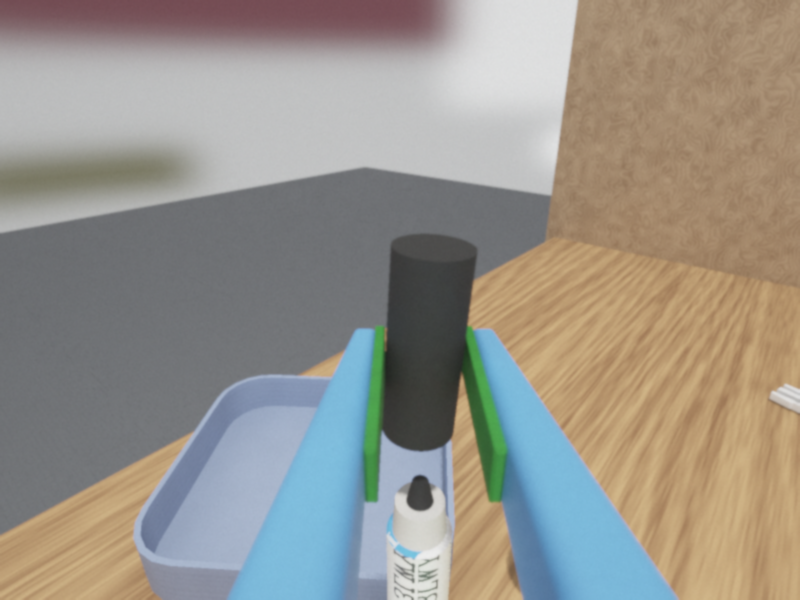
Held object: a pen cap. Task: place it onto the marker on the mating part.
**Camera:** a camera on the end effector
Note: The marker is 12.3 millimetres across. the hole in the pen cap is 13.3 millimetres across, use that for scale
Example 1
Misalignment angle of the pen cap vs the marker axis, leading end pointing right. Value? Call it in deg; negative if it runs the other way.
-3

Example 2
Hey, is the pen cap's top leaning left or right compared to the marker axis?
Right

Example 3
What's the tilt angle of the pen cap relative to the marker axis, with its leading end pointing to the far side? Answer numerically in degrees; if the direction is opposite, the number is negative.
0

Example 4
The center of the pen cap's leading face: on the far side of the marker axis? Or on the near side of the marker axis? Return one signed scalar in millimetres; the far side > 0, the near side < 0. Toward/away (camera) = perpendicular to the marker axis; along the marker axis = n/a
6.6
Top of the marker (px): (420, 481)
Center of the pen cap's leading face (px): (417, 426)
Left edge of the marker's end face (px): (411, 480)
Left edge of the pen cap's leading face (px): (381, 424)
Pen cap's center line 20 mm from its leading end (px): (424, 348)
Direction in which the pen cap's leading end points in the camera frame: [-0.06, 0.91, 0.42]
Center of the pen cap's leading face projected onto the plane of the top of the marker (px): (416, 458)
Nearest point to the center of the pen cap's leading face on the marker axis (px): (421, 448)
